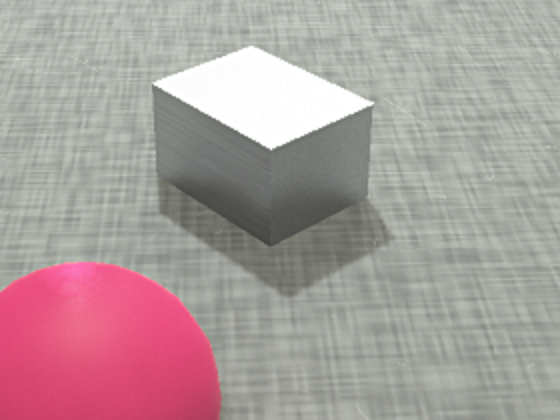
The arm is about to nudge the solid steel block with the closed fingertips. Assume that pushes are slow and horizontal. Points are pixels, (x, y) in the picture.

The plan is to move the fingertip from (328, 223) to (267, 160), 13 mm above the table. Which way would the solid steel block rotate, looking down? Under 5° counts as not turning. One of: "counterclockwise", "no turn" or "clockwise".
no turn
